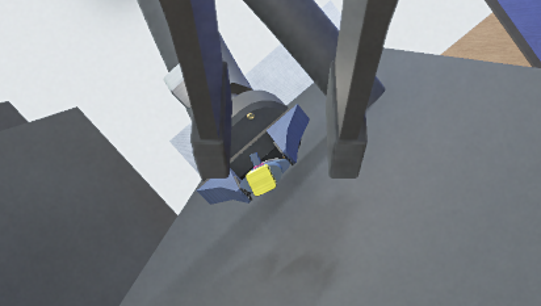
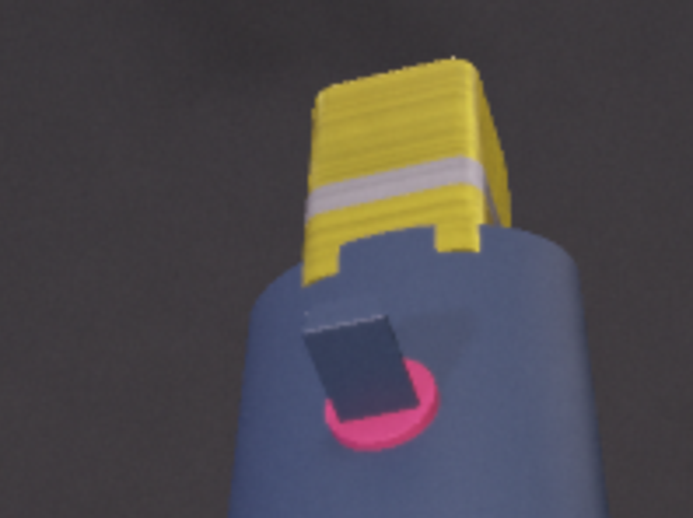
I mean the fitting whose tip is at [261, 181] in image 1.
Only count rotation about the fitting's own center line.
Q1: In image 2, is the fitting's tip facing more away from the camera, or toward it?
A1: Away

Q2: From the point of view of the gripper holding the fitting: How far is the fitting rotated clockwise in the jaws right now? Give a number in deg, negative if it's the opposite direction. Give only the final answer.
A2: -15

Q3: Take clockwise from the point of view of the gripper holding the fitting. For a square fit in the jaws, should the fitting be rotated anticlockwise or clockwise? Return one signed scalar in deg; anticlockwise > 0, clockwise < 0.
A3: -15

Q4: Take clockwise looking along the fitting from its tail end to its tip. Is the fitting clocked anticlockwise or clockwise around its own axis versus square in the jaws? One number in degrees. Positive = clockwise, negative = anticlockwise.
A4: -15

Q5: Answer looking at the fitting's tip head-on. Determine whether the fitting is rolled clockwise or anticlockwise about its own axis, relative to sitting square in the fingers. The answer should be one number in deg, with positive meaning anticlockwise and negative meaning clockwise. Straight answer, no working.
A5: -15
